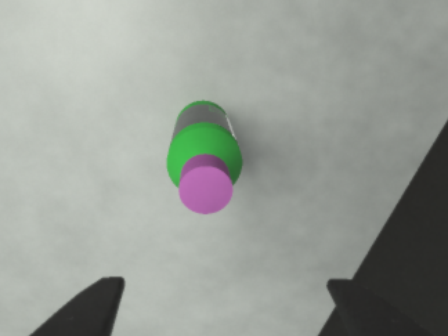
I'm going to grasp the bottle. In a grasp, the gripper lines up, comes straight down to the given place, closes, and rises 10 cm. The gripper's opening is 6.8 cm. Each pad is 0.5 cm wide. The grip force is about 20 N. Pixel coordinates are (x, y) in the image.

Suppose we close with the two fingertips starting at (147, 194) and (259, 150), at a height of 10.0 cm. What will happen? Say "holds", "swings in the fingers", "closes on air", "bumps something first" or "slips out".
holds
